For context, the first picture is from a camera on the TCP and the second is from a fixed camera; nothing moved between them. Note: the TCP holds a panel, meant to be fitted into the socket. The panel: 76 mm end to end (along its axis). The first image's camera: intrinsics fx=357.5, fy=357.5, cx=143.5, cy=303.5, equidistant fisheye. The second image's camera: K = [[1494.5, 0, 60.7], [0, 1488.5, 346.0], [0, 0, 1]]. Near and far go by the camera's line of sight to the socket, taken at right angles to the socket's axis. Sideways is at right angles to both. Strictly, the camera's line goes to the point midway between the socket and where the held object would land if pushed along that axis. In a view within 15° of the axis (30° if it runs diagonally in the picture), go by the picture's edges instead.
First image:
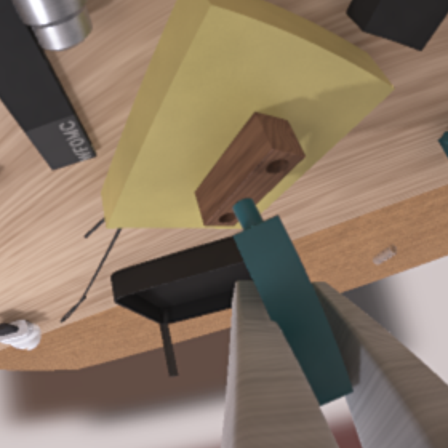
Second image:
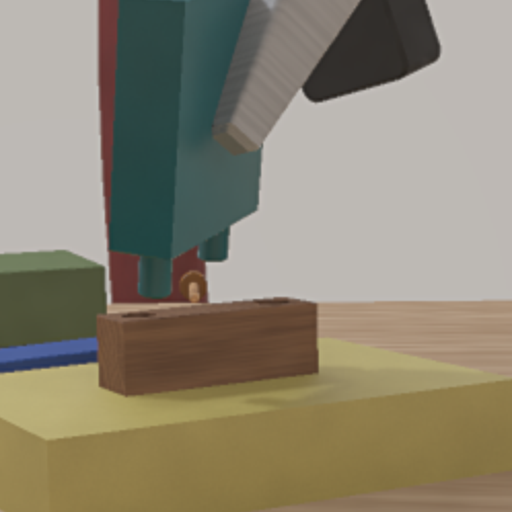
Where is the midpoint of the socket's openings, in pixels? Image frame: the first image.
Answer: [250, 194]
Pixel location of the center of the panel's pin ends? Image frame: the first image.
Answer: [246, 218]
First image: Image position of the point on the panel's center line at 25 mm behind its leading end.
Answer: [271, 271]
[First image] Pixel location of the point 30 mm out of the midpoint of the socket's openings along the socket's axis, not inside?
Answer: [271, 258]
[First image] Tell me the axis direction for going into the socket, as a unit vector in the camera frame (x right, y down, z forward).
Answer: [-0.18, -0.95, 0.27]
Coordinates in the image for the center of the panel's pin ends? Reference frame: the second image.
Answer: [184, 276]
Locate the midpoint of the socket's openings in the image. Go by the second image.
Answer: [207, 308]
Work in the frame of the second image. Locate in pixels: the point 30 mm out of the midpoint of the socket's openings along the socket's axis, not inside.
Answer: [204, 197]
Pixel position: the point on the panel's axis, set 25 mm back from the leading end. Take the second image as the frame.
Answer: [190, 185]
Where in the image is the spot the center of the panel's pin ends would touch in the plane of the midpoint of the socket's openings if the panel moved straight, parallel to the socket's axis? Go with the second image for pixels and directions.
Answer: [185, 309]
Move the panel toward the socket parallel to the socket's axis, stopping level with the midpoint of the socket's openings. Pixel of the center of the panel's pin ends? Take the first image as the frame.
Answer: [240, 200]
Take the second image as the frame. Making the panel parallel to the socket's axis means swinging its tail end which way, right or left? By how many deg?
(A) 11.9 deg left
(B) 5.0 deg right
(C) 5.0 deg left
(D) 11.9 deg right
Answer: C
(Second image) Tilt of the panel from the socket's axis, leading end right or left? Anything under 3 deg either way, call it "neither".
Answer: Left
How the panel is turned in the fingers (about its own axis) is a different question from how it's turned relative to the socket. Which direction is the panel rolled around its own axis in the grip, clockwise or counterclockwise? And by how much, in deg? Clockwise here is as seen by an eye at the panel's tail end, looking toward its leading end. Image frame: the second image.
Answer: 21.9 deg counterclockwise
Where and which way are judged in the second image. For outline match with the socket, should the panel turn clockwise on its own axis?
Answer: Yes
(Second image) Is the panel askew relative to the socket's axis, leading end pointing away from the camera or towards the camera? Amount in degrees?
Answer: 9.8 deg away
